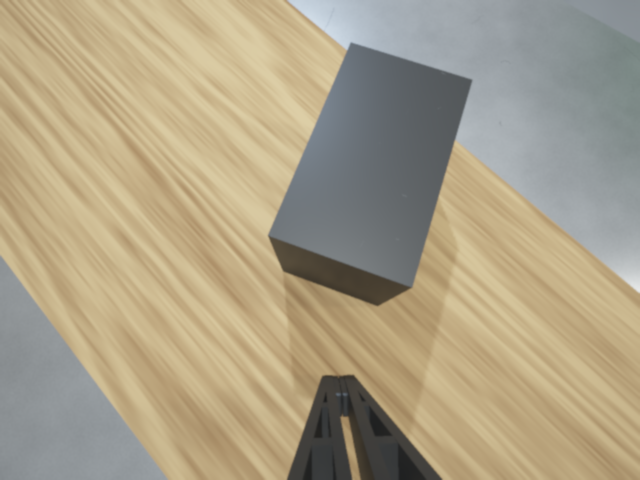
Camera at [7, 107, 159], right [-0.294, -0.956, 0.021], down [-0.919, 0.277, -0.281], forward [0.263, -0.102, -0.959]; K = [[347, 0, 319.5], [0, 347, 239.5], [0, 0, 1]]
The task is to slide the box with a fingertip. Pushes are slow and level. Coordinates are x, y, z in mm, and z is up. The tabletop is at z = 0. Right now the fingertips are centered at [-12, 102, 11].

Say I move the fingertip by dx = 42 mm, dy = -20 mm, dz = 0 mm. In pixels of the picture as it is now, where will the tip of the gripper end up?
[351, 270]

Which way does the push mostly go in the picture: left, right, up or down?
up

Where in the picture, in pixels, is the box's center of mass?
[365, 187]

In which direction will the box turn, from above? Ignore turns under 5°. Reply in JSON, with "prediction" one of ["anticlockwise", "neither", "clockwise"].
{"prediction": "neither"}
